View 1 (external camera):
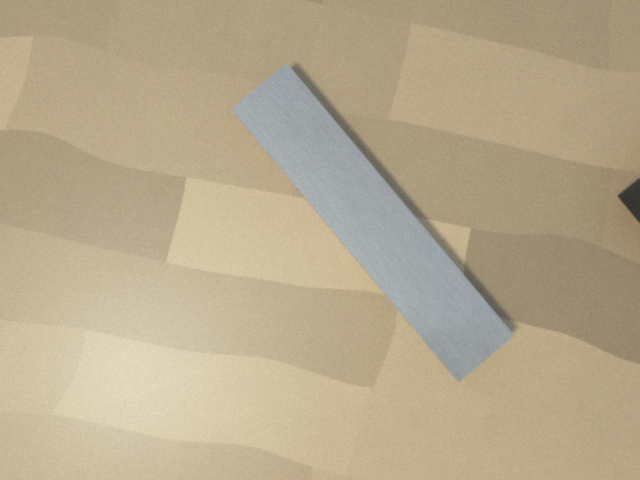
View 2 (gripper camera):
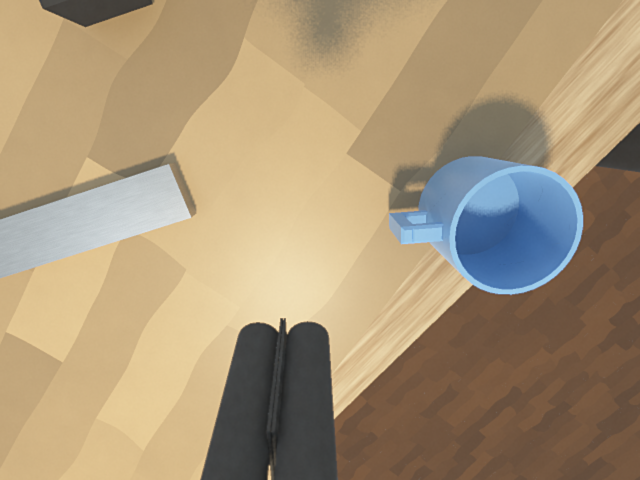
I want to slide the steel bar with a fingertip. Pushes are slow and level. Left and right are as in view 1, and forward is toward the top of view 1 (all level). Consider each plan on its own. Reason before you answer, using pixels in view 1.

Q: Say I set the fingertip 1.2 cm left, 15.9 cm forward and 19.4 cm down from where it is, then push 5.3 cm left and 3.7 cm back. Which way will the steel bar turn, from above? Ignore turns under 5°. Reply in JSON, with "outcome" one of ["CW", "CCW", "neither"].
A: Center of mass: (371, 222)
Path: (493, 244) to (406, 305)
Looking along the push, its line passes 5.3 cm left of the center of mass.
Pushing on the left turns it clockwise.
Answer: {"outcome": "CW"}

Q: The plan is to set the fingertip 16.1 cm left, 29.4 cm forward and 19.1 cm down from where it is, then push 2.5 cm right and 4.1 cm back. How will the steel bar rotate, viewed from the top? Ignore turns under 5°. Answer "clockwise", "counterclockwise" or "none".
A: Center of mass: (371, 222)
Path: (246, 20) to (288, 87)
The line of the push goes through the center of mass.
That leaves almost no lever to turn it.
Answer: none
